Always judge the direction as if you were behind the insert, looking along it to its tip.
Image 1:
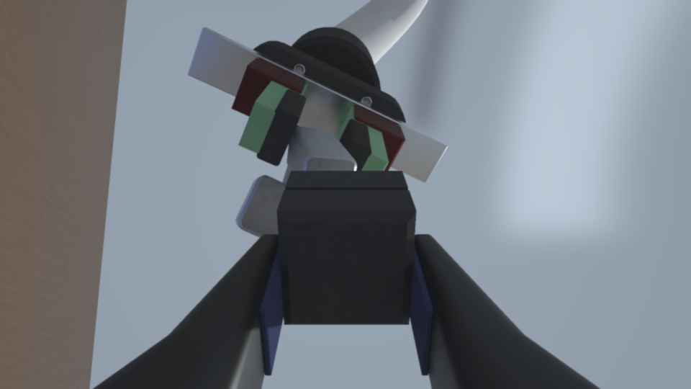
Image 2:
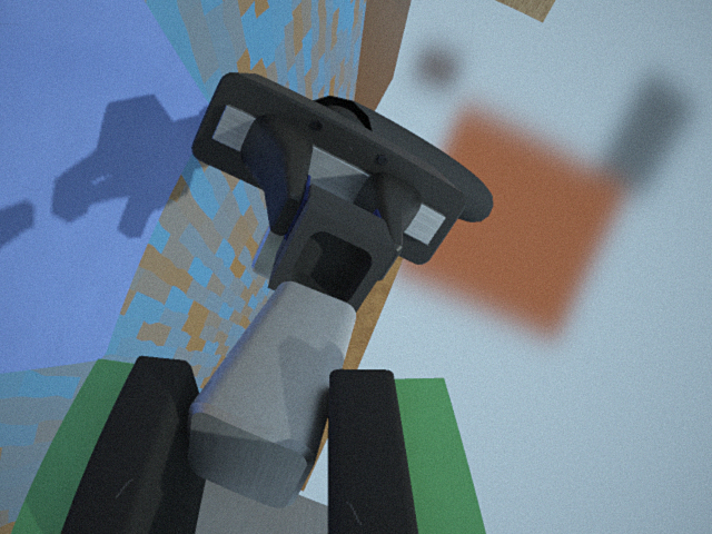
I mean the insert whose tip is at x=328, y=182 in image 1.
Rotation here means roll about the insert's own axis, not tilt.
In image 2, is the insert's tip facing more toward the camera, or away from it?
away
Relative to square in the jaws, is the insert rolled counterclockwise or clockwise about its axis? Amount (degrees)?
clockwise, 17°
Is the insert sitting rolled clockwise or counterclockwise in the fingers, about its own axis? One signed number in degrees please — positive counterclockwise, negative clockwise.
-17
